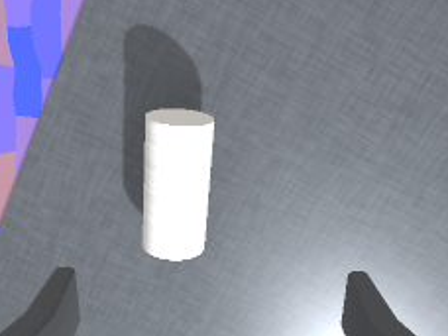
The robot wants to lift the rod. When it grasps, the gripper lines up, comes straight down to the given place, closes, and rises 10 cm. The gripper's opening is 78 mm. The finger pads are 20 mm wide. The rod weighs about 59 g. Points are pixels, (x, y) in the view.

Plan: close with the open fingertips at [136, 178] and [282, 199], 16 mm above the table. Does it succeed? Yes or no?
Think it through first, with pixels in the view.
Way in: clear.
The fingers overlap it by 18 mm from their tips.
Width at the pads: 33 mm
Once gripped, the pads press on it head-on.
Weight: about 59 g
Center of mass: [176, 184], 0 mm horizontally from the middle of where it's gripped
The pads can hold that.
Answer: Yes
